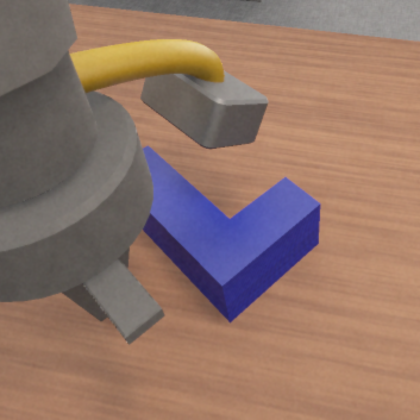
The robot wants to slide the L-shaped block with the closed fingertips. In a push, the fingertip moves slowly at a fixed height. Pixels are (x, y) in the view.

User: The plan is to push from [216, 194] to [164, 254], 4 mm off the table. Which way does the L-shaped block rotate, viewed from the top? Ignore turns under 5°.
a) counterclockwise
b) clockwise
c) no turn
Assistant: a
